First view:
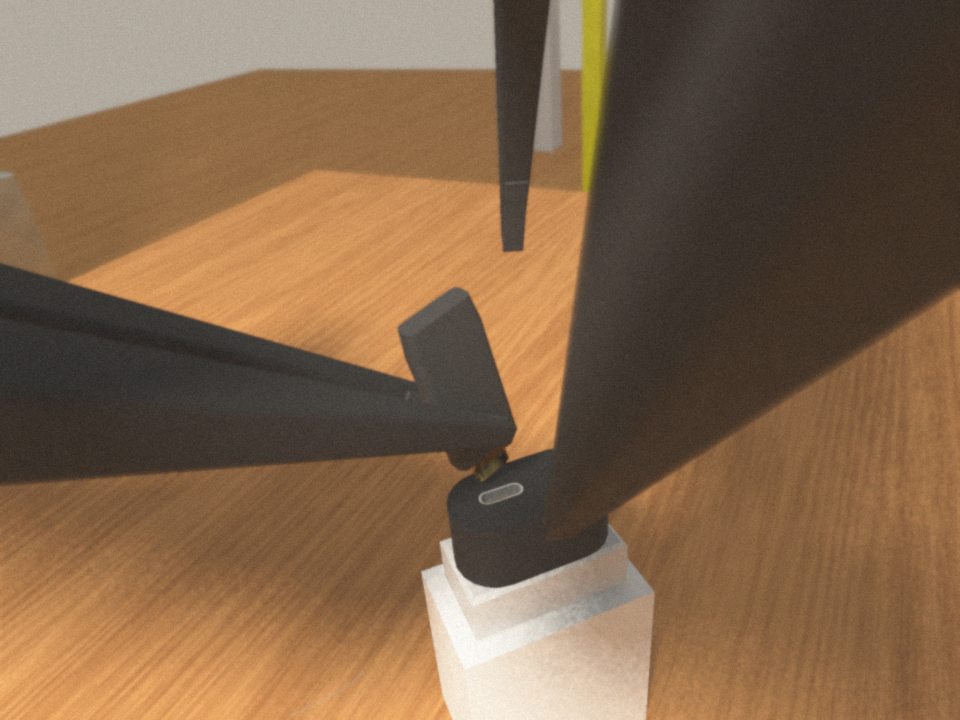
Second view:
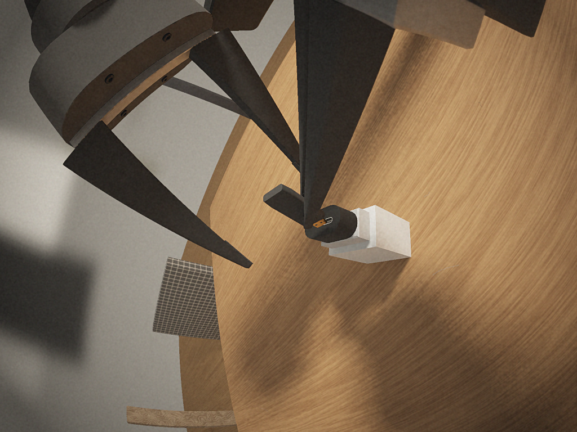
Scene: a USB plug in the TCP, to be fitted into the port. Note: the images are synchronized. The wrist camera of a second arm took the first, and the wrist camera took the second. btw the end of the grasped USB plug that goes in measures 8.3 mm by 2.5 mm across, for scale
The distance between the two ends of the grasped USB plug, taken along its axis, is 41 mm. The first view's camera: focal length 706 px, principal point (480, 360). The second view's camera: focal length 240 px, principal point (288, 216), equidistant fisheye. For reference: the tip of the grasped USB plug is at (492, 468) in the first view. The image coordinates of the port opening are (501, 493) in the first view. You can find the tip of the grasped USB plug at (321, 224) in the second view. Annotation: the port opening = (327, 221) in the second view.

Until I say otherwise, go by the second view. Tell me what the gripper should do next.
Tilt the USB plug's rear end 10° toward the bottom of the picture and 10° further from the camera, pivoting on its leading end. Twist it 17° clockwise, as seen from its rear end. Shift the USB plug 0.0027 m toward the top of the picture and 0.0014 m further from the camera. Then slide it straight in.

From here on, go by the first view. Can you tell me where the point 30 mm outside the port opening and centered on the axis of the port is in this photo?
(490, 367)

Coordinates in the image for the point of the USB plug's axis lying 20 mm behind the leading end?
(466, 399)

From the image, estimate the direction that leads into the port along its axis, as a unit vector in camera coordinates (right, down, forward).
[0.08, 0.85, 0.51]

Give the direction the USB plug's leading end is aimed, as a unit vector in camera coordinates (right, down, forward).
[0.25, 0.73, 0.64]

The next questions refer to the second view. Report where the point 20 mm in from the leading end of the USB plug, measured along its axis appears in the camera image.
(300, 210)

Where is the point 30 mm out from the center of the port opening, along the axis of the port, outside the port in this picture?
(286, 207)

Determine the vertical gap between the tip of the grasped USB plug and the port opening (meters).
0.0044

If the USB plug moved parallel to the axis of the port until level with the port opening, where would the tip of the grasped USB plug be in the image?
(327, 225)

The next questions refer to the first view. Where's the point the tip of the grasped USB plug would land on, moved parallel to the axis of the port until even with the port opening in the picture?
(494, 484)

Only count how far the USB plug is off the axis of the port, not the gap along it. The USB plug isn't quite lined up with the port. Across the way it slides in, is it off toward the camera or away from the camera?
away

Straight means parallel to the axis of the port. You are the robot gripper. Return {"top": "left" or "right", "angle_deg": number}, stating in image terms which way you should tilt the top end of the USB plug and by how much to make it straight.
{"top": "right", "angle_deg": 10}

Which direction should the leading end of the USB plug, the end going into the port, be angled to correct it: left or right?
left

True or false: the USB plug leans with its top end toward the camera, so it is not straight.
True
